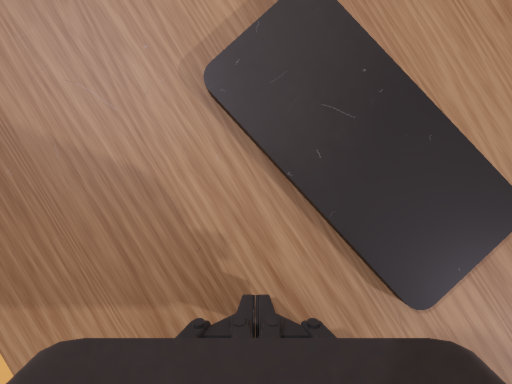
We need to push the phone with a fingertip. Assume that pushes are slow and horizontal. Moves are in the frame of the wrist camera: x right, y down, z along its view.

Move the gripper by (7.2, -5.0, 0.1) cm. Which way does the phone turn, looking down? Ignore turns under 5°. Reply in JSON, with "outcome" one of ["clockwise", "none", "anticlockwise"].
{"outcome": "anticlockwise"}

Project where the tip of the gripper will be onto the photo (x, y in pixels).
(411, 202)

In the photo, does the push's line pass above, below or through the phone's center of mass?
Below it

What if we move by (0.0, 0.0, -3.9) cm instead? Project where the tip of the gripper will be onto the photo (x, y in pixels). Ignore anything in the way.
(255, 360)

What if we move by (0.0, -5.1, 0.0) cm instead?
(255, 200)
